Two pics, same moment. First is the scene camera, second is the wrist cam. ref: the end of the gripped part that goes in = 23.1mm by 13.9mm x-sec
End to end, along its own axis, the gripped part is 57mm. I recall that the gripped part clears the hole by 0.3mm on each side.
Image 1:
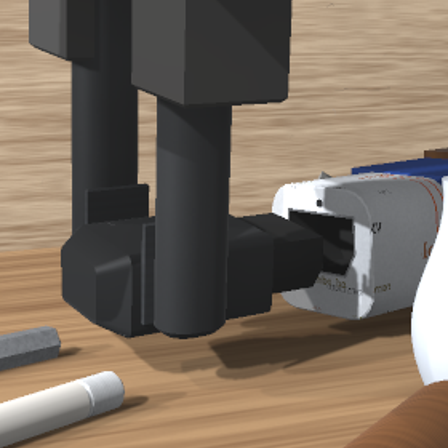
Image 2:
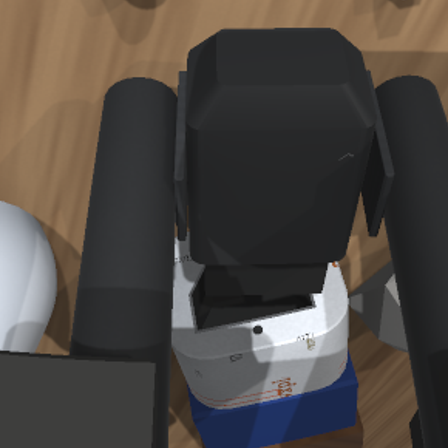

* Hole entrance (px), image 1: (321, 243)
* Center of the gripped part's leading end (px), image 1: (297, 250)
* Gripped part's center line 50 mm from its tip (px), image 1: (108, 279)
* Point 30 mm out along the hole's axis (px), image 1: (224, 261)
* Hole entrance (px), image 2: (248, 289)
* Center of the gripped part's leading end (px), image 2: (262, 267)
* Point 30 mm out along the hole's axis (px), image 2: (231, 205)
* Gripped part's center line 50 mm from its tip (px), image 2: (278, 89)
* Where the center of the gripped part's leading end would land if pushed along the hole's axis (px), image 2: (264, 279)
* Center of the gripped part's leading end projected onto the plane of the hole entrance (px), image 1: (312, 247)
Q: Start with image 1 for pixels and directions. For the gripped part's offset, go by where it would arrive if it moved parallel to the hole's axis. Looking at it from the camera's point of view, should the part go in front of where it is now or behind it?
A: front
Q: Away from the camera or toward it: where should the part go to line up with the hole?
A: Toward it
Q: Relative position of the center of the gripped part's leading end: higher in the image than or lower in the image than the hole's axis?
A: Lower
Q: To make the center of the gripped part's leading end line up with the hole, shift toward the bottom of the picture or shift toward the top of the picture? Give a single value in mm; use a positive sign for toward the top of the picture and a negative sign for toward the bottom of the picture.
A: 0.8
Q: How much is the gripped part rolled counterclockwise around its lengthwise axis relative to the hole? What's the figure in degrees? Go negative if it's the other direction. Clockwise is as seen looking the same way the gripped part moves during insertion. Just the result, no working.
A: -9
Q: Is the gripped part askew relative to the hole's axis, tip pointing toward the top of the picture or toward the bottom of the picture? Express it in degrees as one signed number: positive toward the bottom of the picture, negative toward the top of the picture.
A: 2
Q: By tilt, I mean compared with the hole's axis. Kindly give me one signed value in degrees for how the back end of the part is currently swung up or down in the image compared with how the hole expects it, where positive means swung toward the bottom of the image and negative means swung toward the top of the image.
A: -2°
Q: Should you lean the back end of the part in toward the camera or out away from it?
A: toward
